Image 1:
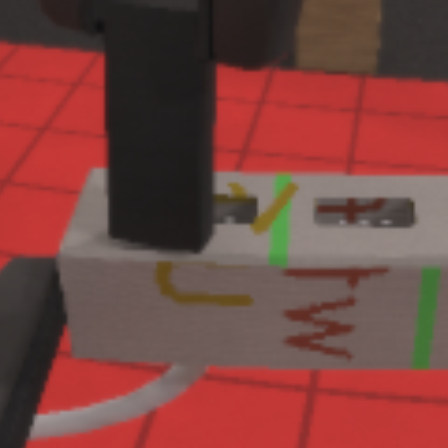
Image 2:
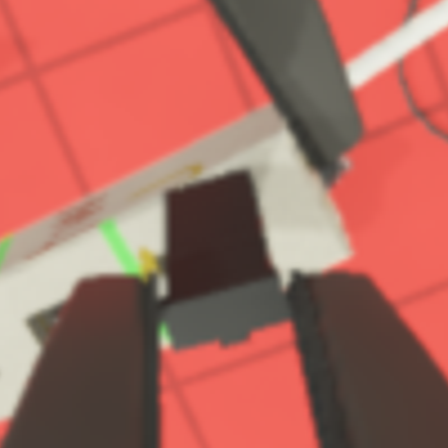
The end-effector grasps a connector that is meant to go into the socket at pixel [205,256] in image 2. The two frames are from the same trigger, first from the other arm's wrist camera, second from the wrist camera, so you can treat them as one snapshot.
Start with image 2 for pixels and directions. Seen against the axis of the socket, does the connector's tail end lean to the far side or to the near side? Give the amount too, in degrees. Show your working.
If it were straight, the connector would be seen about 18° from end-on
It's seen about 26° from end-on
Its tail end leans 26 - 18 = 8° to the far side, so its tip points to the near side
=> Far side, 8°
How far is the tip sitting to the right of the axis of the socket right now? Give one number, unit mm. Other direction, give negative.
1.0
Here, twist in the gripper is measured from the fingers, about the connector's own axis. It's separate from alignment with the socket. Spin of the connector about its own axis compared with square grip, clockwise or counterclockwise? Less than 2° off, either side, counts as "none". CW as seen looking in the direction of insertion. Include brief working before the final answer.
Across its tip, its midline runs from (167, 208) to (254, 183)
Square in the fingers, that would run from (165, 196) to (256, 195)
So it's rolled about 17° counterclockwise
=> Counterclockwise
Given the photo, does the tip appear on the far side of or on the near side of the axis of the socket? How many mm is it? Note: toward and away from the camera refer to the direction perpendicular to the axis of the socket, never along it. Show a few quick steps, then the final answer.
Image 2: tip at (211, 196), socket at (205, 256)
Image 1: tip at (161, 237), socket at (207, 208)
Let g be the gap along the axis, d the offset away from image 2's camera, and s the offset to the right in image 2
s ≈ 1.0 mm
In image 2 it looks -7.0 mm out along the axis: 0.36 g + 0.93 d - 0.01 s = -7.0
In image 1 it looks -2.9 mm out along the axis: 0.82 g + 0.48 d + 0.31 s = -2.9
Solving: g = 0.6 mm, d = -7.8 mm
=> Near side, 7.8 mm
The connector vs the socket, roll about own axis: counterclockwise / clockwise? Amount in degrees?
Clockwise, 12°
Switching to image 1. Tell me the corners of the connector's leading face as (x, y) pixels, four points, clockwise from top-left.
(124, 219), (215, 234), (200, 255), (107, 239)
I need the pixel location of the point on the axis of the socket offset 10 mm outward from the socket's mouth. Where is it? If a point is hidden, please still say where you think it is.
(203, 132)
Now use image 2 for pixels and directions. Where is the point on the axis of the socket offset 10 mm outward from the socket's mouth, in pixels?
(206, 289)
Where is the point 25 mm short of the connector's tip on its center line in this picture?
(225, 308)
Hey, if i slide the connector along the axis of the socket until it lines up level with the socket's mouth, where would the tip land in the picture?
(211, 194)
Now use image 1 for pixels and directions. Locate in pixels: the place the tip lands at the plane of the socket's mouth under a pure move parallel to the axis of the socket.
(161, 241)
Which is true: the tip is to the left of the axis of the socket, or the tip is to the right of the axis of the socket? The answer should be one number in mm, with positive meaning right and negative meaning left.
-5.2
